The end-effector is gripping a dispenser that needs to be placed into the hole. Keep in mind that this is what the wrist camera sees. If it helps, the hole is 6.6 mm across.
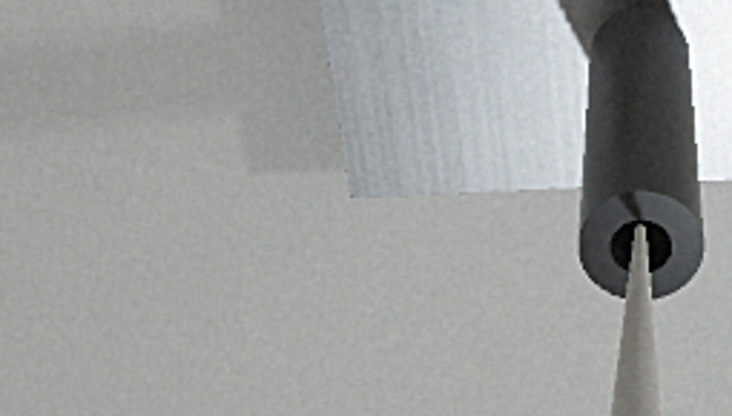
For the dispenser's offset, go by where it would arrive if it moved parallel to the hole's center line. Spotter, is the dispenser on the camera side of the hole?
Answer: Yes

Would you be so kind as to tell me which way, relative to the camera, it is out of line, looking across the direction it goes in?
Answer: Toward the camera

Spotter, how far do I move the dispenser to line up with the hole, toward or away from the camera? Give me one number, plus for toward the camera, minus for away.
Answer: -3.1 mm
